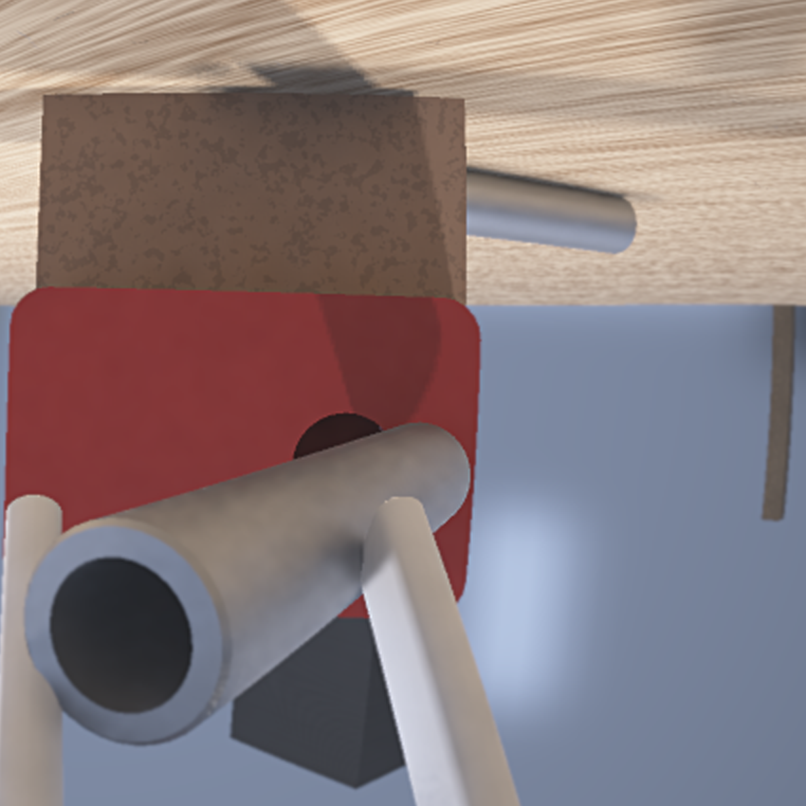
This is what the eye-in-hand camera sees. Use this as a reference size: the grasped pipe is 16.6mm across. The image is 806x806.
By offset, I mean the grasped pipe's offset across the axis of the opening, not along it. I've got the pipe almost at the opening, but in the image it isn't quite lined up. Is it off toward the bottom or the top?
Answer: bottom
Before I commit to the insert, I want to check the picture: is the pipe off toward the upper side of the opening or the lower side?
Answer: It's off toward the lower side in the picture.
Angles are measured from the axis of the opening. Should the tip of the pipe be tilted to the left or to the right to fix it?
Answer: The tip should be tilted to the left.
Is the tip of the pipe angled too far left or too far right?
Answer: Too far right
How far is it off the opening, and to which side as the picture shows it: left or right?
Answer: 11 mm to the right
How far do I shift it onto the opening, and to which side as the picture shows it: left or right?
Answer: 11 mm to the left
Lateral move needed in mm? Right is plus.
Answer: -11 mm
